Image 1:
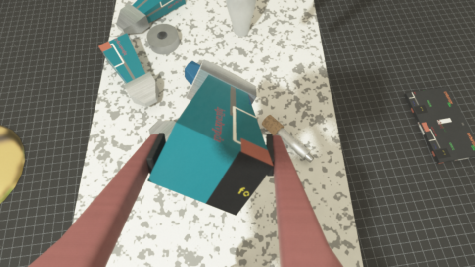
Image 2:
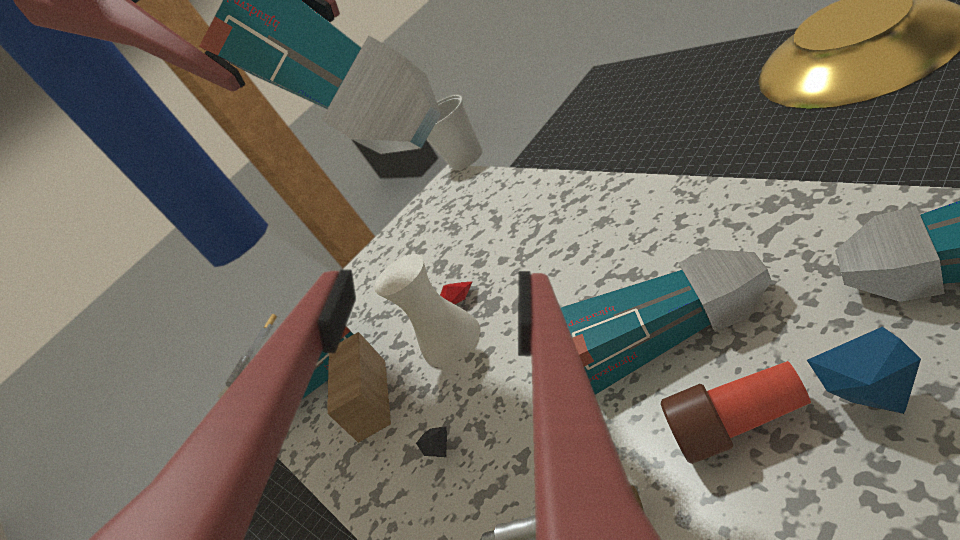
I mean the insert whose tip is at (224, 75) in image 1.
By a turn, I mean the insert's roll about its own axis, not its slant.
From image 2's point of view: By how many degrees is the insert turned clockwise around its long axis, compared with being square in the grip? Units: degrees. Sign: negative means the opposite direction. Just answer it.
-29

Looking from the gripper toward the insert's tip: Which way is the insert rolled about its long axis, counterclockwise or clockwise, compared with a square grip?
clockwise
